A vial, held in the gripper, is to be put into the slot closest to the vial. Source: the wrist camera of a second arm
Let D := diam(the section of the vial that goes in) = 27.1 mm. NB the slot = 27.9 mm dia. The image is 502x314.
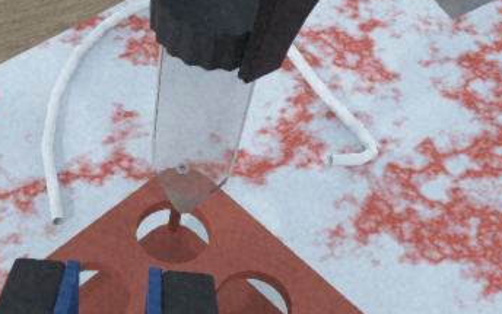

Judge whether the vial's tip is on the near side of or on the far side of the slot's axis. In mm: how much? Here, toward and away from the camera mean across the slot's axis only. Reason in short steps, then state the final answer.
Leading end at [183, 205], slot at [173, 231]
Gap along the axis ≈ 11.4 mm
Pushed straight in, it lands at [180, 223]
Its miss has a component of 8.5 px to the far side
Scale that way ≈ 2.27 px/mm
Offset = 8.5 / 2.27 = 3.7 mm
Final answer: Far side, 3.7 mm
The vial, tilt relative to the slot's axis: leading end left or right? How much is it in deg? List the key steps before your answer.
Leading end at [183, 205]
50 mm back along its center line: [201, 103]
If it were straight, that would be at [201, 103]
The difference has a component of 0.0 px left
At about 3.45 px/mm, that's 0.0 / 3.45 = 0.0 mm
Its tail end leans asin(0.0 / 50) = 0° that way
Final answer: 0°
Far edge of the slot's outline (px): [178, 200]
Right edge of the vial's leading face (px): [193, 207]
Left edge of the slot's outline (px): [136, 225]
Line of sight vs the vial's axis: 36°
